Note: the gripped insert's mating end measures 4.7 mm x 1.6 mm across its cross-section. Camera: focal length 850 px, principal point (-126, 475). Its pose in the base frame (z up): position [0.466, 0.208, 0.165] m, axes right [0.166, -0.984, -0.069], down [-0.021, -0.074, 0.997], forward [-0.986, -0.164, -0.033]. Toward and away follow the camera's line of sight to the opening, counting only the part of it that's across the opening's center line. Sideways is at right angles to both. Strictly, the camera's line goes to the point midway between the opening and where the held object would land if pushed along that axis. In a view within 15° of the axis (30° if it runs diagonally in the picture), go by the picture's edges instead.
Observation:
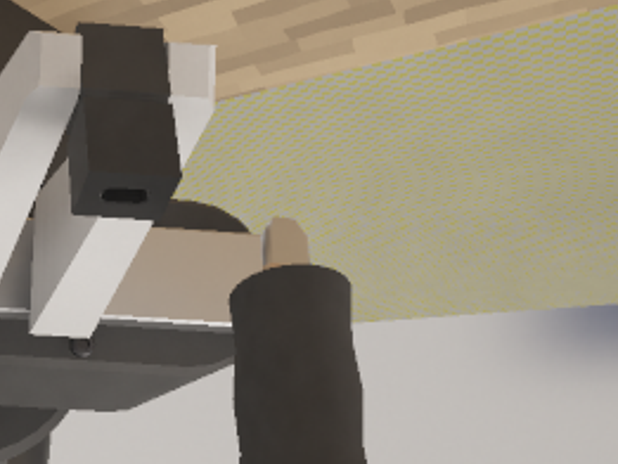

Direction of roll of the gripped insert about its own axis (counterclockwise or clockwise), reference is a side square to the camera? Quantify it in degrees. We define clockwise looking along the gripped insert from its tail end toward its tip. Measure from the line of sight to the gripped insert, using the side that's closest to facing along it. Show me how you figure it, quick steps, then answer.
Across its tip, its midline runs from (271, 219) to (295, 221)
Square to the camera, that would run from (270, 222) to (296, 218)
So it's rolled about 27° clockwise
=> Clockwise, 27°

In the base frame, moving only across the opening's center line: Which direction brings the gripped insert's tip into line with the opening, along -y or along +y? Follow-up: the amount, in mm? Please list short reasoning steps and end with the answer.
Move right ≈ -15.0 mm, along [0.54, -0.82, -0.18]
Move farther from the camera ≈ -3.9 mm, along [-0.76, -0.57, 0.33]
y: -15.0 × -0.82 + -3.9 × -0.57 = 14.5 mm
=> +y, 14.5 mm

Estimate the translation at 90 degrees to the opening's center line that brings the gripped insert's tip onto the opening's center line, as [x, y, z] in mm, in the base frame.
[-5.2, 14.6, 1.4]

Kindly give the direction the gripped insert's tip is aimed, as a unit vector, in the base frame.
[-0.35, -0.13, -0.93]

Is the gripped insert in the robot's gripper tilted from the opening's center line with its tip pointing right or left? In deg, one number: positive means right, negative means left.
5

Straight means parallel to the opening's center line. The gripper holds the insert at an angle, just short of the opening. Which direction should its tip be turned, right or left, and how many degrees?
Left, 5 degrees

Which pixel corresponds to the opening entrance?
(125, 196)

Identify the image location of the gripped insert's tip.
(283, 220)

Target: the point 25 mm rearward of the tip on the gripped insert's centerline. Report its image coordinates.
(299, 433)

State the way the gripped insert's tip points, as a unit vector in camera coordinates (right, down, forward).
[0.13, -0.91, 0.39]

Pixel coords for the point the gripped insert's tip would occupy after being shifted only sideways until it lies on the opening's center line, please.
(128, 232)

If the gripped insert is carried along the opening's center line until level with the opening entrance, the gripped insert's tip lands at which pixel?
(276, 184)
